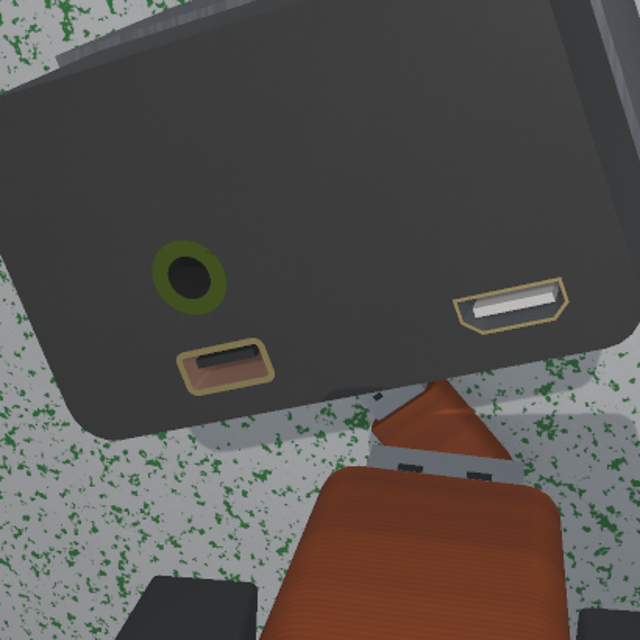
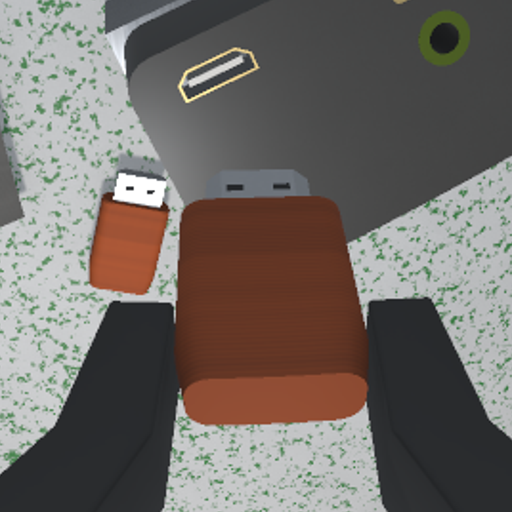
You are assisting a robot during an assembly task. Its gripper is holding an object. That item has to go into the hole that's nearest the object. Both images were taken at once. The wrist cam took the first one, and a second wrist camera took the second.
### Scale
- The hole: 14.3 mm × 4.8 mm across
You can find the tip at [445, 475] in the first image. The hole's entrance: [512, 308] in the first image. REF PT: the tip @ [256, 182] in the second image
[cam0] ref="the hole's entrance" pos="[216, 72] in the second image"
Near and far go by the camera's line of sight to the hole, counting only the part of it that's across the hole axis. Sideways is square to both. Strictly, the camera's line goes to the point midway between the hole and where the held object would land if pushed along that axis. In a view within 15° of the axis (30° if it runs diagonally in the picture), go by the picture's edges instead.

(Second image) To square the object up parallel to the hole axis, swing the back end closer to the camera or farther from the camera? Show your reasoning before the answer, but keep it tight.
Tip at [256, 182]
30 mm back along its center line: [270, 341]
If it were straight, that would be at [311, 292]
The difference has a component of 30.6 px farther from the camera
At about 7.56 px/mm, that's 30.6 / 7.56 = 4.0 mm
Its back end leans asin(4.0 / 30) = 8° that way, so its tip points closer to the camera
So: Closer

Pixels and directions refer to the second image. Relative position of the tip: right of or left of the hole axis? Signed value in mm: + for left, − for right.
+2.3

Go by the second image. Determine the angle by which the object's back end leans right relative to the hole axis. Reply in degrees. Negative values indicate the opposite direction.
-12

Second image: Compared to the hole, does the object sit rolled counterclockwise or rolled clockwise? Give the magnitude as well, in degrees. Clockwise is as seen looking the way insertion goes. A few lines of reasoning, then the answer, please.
Across its tip, its midline runs from [206, 183] to [307, 180]
Matched to the hole, that would run from [210, 198] to [303, 165]
So it's rolled about 22° clockwise
So: Clockwise, 22 degrees

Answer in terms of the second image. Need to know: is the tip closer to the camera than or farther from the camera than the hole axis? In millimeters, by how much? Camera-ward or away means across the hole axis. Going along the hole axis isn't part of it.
Farther, 4.0 mm
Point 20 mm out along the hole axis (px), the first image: [482, 389]
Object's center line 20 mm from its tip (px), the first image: [427, 595]
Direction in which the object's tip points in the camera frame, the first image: [0.07, -0.07, 1.00]
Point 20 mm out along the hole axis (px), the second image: [233, 104]
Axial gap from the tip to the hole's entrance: 42.0 mm
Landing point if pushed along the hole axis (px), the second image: [214, 95]
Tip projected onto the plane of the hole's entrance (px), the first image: [519, 277]

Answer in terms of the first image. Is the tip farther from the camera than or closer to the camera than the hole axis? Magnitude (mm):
Closer, 4.6 mm

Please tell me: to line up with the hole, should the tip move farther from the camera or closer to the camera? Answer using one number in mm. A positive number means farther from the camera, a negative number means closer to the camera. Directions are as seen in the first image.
+4.6
